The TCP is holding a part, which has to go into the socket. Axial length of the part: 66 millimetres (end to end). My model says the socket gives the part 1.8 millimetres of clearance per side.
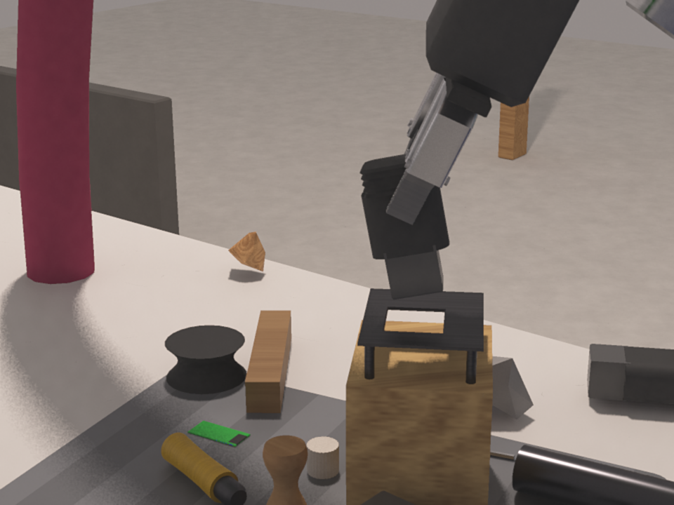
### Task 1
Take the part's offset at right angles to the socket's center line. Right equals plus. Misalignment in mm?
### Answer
1.5 mm

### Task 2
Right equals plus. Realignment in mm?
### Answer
-1.5 mm

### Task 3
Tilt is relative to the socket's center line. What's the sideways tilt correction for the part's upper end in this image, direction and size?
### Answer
Right, 11°

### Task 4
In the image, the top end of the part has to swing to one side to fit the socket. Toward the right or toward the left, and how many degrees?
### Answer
Toward the right, 11°

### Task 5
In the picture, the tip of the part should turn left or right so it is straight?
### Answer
left

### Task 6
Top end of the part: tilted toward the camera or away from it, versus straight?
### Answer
Away

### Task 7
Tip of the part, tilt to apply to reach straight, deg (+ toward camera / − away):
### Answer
-7°
